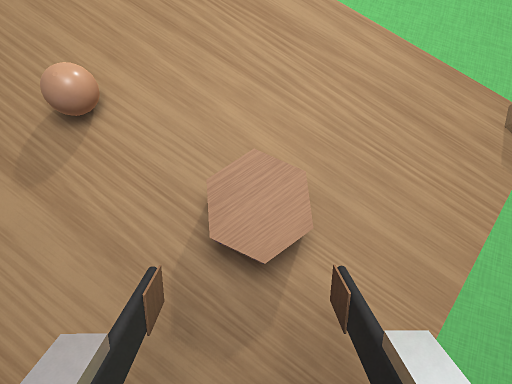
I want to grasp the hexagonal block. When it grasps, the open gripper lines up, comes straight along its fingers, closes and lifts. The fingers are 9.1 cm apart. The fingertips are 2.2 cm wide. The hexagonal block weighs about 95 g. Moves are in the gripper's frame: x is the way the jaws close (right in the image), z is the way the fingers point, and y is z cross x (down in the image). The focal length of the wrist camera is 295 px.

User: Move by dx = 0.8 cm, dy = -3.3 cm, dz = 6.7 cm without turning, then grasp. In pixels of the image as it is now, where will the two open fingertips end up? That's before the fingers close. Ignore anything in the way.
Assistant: (196, 190) and (321, 190)

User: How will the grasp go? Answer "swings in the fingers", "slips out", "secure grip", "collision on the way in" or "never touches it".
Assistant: secure grip

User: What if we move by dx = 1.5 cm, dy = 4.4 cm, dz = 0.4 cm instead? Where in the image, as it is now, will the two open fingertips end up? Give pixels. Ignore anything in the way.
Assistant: (196, 343) and (348, 341)
